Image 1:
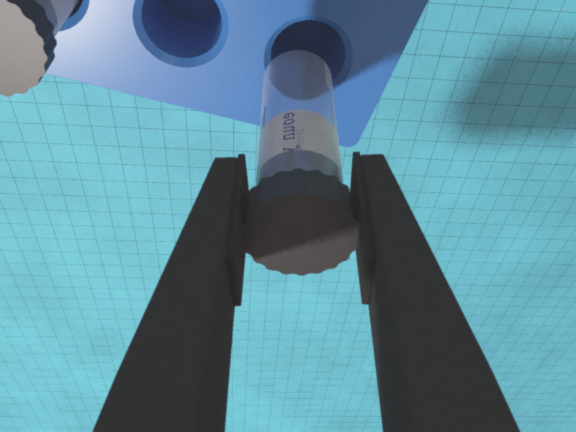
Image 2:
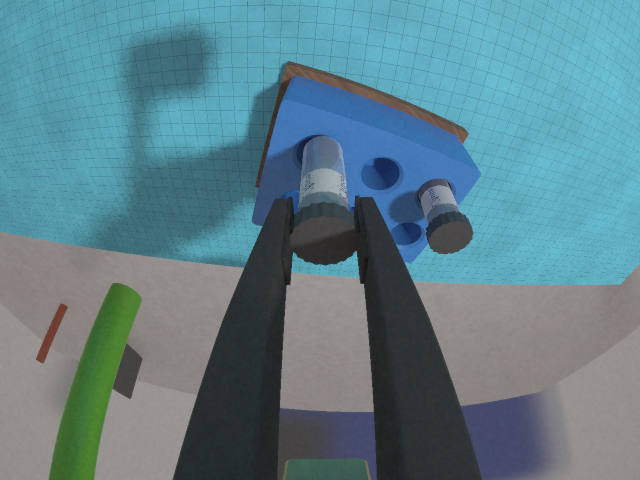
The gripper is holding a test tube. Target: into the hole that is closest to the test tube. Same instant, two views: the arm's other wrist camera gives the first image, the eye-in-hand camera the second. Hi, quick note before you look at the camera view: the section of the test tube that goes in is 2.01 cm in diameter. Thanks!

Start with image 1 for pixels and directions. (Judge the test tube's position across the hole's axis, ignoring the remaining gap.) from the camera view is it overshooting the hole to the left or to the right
to the left

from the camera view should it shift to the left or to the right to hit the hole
to the right

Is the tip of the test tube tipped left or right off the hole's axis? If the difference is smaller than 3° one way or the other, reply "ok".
ok

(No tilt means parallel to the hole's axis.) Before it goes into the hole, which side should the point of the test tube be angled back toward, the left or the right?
It should be angled back toward the left.

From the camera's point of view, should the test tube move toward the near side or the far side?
Toward the near side.

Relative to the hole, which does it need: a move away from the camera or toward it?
toward

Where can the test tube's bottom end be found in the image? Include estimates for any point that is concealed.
(297, 80)

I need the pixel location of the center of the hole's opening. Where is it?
(308, 59)

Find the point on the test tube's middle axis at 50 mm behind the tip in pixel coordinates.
(299, 193)

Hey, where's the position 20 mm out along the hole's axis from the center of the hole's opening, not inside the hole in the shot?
(313, 95)

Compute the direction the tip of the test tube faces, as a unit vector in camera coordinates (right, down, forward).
[0.00, -0.70, 0.71]

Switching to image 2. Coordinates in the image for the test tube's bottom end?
(322, 152)

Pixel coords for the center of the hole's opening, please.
(316, 156)

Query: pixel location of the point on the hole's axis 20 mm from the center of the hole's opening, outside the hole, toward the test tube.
(314, 178)

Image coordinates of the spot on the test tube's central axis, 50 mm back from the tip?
(324, 216)

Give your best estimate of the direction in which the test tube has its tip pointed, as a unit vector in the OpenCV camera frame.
[0.00, -0.70, 0.71]

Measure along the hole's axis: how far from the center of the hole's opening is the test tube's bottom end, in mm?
3.4 mm

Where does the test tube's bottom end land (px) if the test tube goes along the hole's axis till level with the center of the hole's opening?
(323, 149)

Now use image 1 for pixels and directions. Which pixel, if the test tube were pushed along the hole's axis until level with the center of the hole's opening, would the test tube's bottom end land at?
(297, 74)

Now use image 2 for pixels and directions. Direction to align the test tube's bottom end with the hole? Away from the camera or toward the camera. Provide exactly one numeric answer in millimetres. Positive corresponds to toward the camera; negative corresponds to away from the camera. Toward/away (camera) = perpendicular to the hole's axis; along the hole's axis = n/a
-4.9
